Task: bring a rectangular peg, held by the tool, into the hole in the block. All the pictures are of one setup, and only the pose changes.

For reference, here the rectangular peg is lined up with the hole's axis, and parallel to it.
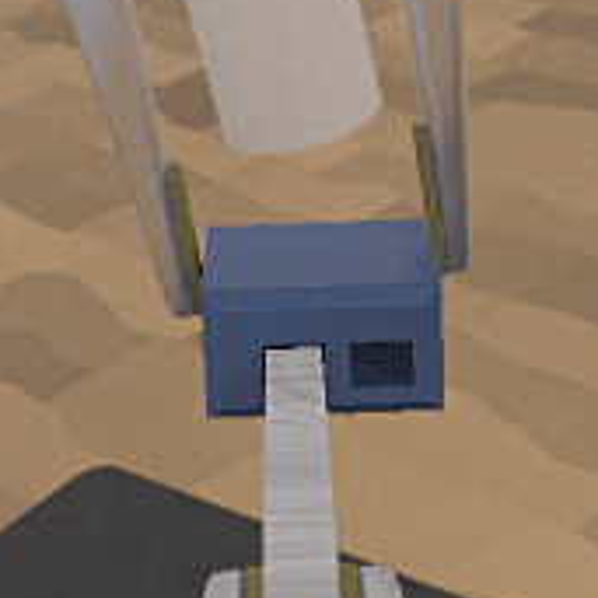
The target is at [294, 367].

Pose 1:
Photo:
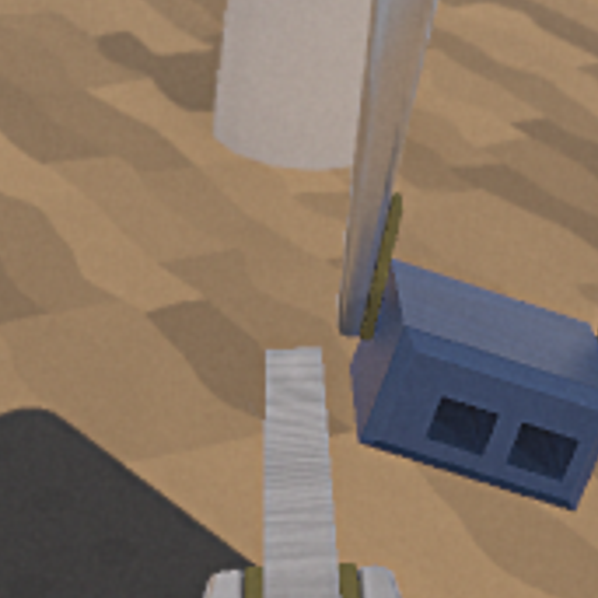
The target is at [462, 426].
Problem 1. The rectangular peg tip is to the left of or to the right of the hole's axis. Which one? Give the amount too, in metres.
0.0200 m left

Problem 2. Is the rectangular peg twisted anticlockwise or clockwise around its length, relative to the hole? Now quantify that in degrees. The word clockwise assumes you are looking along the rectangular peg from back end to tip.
21 degrees anticlockwise

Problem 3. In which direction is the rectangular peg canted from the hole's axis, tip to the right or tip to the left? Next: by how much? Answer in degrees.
0 degrees

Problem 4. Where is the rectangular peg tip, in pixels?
[294, 367]

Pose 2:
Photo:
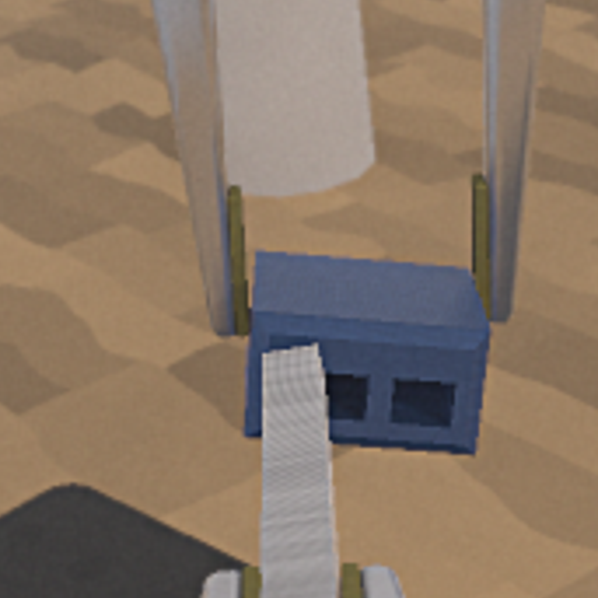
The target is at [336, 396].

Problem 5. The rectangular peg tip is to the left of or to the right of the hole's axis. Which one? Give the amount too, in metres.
0.0051 m left

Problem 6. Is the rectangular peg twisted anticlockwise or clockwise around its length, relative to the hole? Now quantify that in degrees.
15 degrees anticlockwise

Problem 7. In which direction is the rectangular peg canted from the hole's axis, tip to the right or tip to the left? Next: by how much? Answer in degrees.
0 degrees

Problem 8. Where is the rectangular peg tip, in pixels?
[294, 367]
